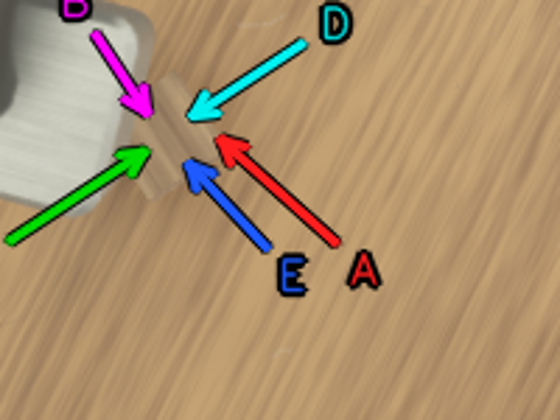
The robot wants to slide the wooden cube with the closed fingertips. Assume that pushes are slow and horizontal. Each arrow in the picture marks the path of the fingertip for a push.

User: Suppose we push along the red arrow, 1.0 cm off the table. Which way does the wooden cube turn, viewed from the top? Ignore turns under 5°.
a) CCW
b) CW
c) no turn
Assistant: a
